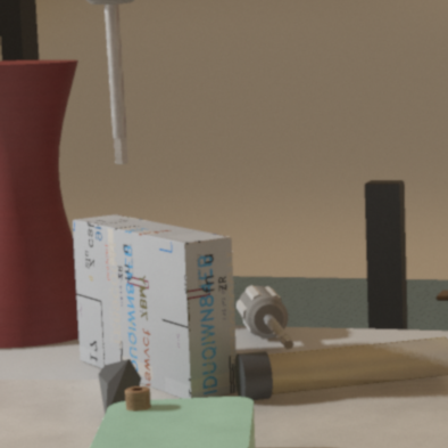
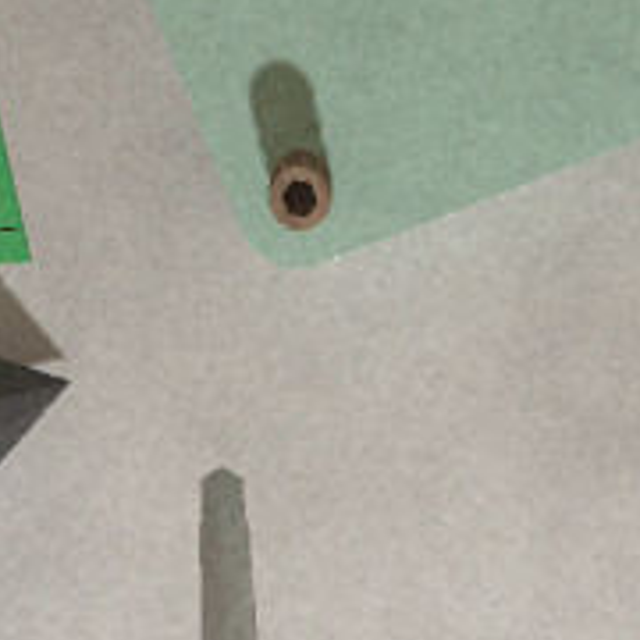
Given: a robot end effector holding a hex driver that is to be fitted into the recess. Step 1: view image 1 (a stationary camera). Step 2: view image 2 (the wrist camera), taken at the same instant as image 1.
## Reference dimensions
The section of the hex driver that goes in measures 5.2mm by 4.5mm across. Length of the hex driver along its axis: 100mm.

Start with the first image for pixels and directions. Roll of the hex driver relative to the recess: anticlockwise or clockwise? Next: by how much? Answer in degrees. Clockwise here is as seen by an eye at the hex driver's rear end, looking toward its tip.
clockwise, 20°
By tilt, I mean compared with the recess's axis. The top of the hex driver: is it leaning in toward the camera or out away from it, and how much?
In toward the camera, 6 degrees
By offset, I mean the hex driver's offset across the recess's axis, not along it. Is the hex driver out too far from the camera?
Yes
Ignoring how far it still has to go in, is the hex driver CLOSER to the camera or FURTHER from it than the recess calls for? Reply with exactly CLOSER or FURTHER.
FURTHER
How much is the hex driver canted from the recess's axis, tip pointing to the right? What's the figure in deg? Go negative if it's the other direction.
+1
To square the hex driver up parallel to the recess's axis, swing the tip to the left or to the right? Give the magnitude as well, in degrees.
left, 1°
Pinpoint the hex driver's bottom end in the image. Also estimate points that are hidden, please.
[121, 163]
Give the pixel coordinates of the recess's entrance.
[137, 389]
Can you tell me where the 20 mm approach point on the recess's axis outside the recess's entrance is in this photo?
[135, 337]
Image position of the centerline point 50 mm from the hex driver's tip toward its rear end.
[113, 29]
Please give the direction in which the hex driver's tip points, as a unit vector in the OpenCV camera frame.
[0.02, 0.97, 0.24]
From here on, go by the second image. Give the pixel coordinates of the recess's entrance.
[299, 198]
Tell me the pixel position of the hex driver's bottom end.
[222, 488]
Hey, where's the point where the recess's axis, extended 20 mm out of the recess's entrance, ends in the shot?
[293, 244]
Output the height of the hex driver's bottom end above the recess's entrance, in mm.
85.4 mm
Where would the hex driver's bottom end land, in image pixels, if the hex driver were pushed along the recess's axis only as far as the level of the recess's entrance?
[266, 231]
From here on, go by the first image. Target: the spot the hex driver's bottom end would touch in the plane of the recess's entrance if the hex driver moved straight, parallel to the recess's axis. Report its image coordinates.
[133, 385]
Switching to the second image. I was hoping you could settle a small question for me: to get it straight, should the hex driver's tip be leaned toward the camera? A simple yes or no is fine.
Yes
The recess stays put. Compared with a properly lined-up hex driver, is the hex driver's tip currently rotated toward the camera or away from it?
The tip is rotated 3° away from the camera.
